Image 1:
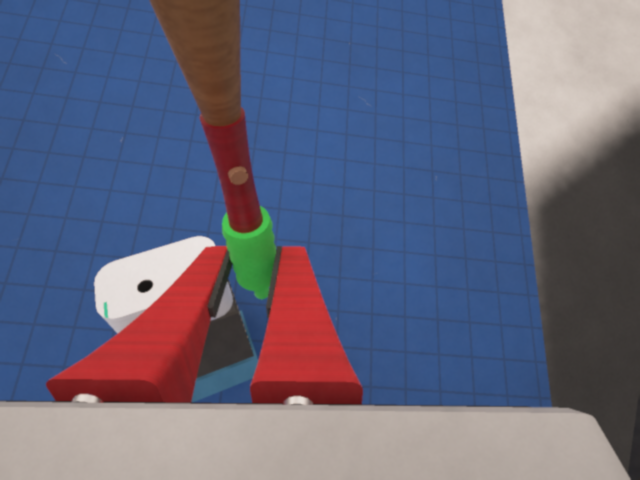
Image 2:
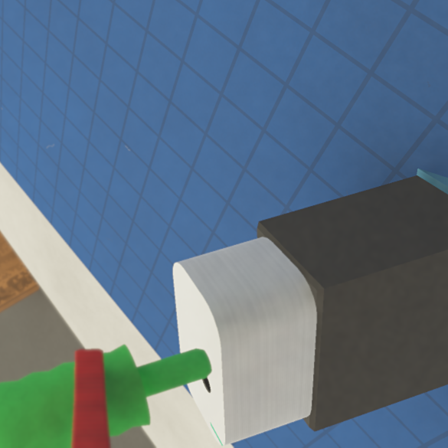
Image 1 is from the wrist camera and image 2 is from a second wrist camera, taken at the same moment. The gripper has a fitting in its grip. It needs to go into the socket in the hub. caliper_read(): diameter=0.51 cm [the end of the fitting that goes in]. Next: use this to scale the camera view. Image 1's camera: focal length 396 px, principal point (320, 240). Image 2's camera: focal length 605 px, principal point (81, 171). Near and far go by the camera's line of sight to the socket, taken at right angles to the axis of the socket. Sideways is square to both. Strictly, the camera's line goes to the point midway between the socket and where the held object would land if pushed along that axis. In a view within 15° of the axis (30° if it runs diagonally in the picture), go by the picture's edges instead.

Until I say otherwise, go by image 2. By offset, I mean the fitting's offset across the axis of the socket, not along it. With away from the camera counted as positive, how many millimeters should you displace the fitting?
47.3 mm

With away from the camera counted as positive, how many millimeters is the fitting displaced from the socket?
-47.3 mm

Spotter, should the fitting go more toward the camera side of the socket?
No

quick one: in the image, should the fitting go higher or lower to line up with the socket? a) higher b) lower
b
